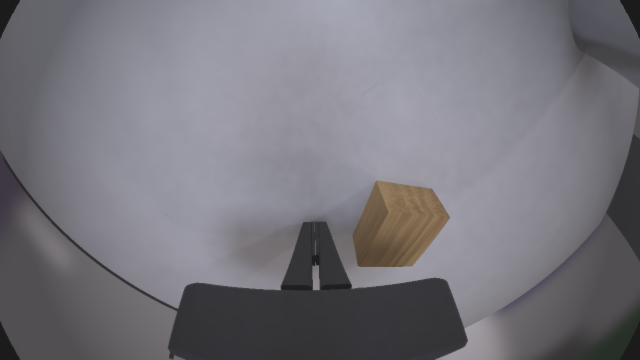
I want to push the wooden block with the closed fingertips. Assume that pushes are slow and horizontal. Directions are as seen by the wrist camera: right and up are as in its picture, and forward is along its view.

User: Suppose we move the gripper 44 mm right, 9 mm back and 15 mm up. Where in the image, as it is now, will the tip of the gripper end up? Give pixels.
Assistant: [388, 203]

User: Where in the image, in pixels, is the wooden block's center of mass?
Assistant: [397, 228]

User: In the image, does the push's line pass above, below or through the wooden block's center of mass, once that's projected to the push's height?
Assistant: Above it

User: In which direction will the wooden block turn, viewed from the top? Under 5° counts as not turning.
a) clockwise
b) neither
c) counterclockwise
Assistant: a
